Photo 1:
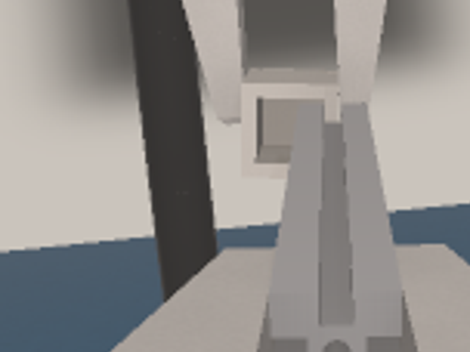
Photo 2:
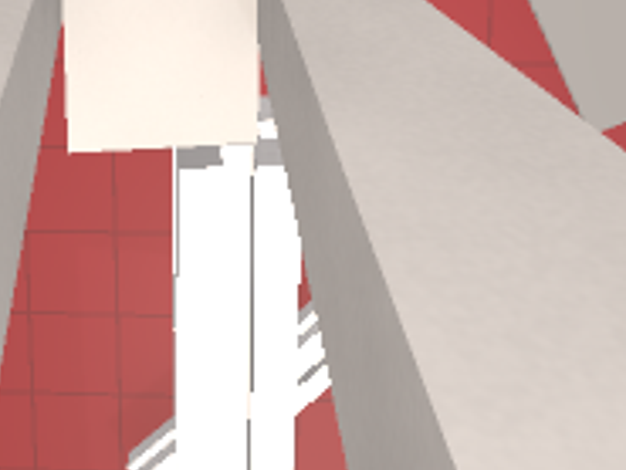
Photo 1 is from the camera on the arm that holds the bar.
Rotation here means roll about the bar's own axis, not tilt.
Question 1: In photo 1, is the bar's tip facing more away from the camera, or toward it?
away
